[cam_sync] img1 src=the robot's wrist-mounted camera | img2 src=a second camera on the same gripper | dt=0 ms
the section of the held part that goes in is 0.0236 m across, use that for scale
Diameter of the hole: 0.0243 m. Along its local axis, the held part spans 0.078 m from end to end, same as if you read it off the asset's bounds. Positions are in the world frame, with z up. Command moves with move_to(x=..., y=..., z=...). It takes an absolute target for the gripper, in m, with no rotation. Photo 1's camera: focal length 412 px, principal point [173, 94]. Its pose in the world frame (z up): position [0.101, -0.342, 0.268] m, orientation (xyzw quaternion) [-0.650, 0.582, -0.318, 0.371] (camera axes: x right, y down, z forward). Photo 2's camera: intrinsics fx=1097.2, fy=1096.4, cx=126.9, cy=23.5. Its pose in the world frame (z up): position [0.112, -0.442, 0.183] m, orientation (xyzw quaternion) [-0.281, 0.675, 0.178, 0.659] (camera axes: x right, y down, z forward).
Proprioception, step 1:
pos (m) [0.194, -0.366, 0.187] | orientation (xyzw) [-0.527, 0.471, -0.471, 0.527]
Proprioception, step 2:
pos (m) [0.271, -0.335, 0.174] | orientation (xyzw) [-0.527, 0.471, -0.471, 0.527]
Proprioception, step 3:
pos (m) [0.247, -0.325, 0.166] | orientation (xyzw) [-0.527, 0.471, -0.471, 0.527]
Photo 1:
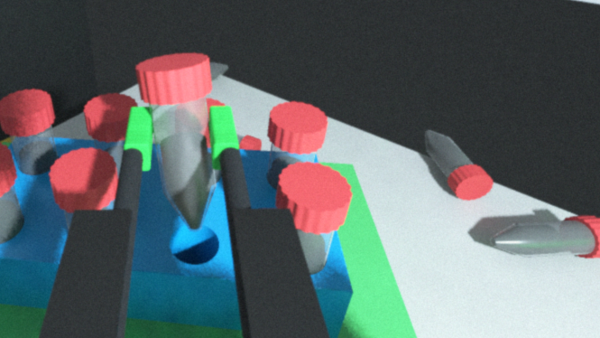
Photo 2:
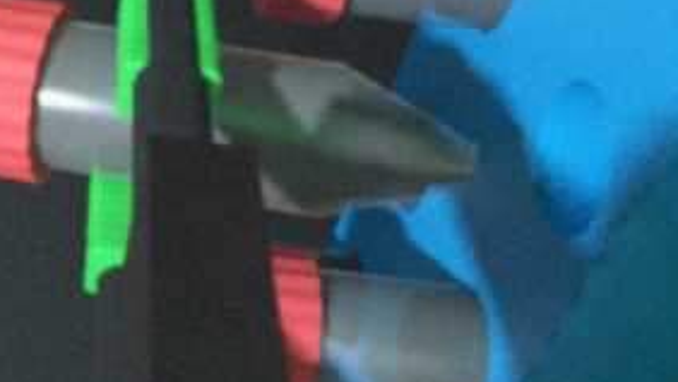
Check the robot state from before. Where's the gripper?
[0.247, -0.325, 0.166]
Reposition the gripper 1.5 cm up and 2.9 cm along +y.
move_to(x=0.247, y=-0.296, z=0.181)
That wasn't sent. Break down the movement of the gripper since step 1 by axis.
[0.053, 0.041, -0.021]
